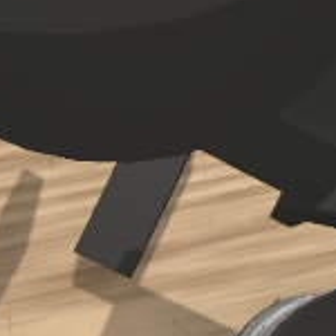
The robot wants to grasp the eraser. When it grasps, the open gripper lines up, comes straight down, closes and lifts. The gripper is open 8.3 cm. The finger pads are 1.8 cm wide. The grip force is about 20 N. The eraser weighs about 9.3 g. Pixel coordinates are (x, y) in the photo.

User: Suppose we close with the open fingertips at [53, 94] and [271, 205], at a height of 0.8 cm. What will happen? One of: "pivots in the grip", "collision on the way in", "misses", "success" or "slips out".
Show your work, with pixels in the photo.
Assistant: Way in: clear.
The fingers overlap it by 0.3 cm from their tips.
Width at the pads: 1.9 cm
Once gripped, the pads press on it head-on.
Weight: about 9.3 g
Center of mass: [135, 197], 1.9 cm horizontally from the middle of where it's gripped
The pads can hold that.
Answer: success
